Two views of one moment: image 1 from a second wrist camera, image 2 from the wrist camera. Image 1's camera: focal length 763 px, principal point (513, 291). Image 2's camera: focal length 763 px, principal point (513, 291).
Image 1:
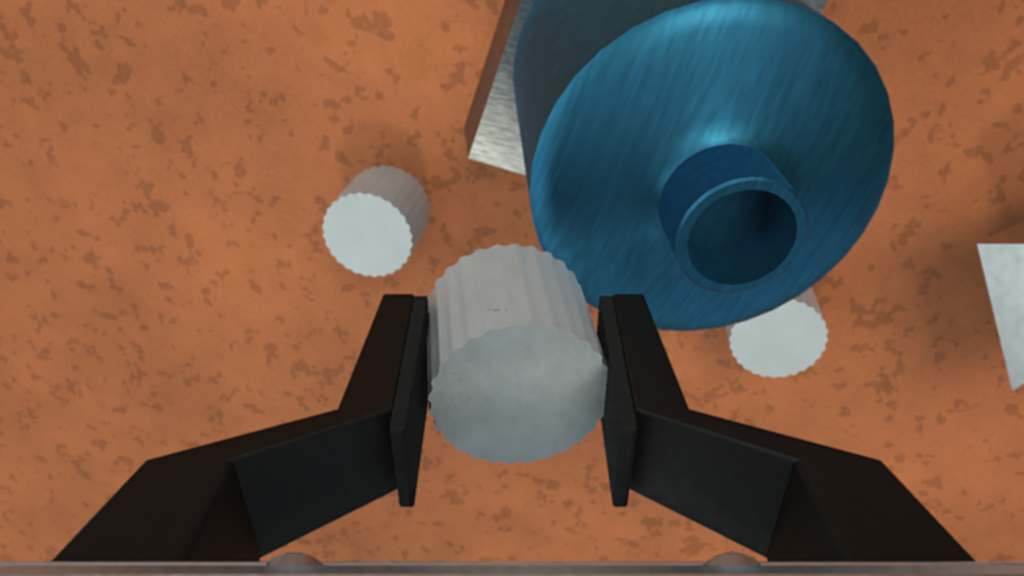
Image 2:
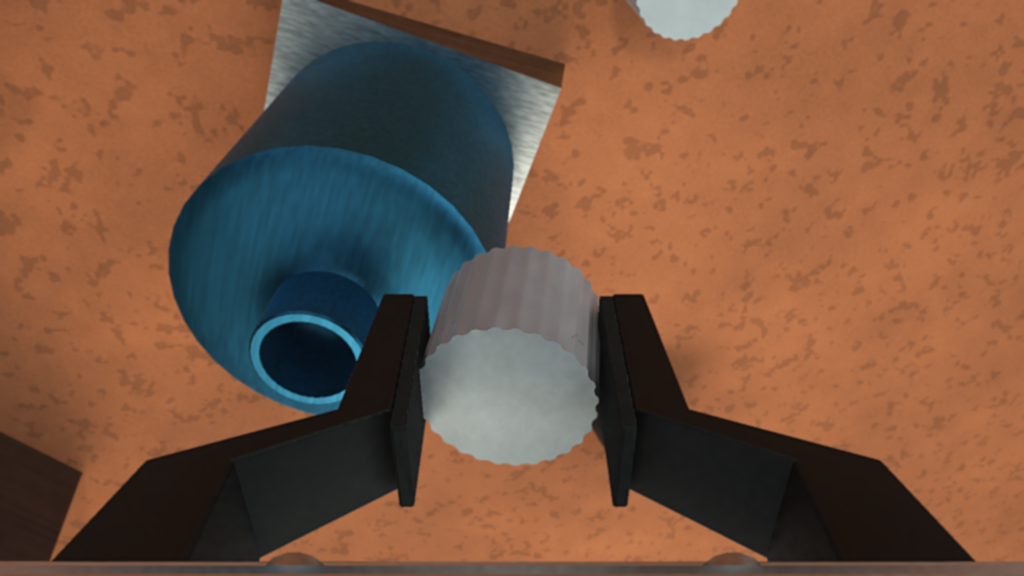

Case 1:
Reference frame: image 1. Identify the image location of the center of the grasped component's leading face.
(505, 312)

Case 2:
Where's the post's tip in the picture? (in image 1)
(742, 239)

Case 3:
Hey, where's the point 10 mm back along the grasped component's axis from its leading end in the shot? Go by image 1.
(512, 353)

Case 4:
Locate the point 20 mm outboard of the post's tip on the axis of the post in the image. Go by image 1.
(789, 319)

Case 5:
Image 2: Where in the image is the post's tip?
(308, 360)

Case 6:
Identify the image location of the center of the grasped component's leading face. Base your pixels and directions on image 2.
(521, 313)

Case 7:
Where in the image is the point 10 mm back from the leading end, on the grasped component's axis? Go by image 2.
(514, 355)

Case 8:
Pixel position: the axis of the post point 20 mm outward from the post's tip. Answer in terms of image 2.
(269, 450)

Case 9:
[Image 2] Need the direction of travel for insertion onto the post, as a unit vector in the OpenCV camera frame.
[0.05, -0.56, 0.83]

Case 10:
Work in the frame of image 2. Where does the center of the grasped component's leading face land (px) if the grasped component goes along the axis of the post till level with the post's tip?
(521, 310)

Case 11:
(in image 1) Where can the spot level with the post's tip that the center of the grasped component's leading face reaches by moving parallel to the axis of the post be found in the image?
(505, 309)

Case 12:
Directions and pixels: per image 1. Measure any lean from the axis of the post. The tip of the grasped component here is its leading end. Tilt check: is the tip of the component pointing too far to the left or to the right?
left

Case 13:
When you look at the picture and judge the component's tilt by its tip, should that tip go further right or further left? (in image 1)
The tip should go further right.

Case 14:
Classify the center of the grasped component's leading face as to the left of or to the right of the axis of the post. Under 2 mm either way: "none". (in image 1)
Left

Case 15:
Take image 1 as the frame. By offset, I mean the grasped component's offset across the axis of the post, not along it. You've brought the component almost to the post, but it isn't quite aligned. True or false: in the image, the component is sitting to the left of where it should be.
True

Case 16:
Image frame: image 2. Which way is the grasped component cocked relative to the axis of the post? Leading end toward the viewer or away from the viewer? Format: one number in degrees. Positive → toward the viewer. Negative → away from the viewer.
1
